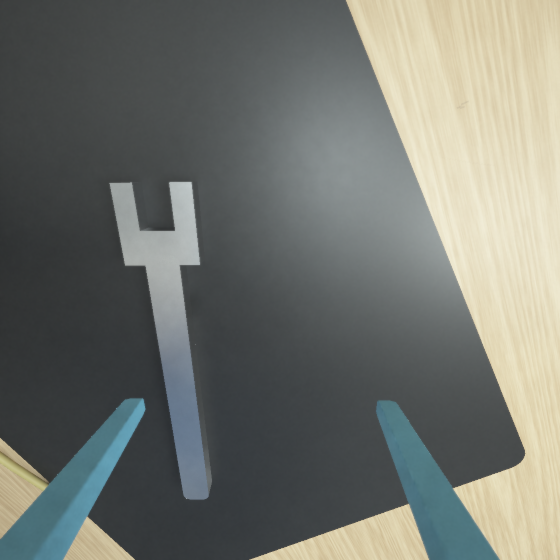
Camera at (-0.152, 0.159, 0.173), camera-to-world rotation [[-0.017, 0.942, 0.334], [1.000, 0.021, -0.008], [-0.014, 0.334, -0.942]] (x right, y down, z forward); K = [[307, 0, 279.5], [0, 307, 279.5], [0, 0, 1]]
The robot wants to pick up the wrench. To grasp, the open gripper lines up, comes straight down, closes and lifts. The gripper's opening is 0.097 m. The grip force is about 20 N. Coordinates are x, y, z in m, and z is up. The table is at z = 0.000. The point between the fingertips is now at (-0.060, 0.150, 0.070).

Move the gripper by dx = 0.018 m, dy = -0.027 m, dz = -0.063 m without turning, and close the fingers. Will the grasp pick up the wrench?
Yes
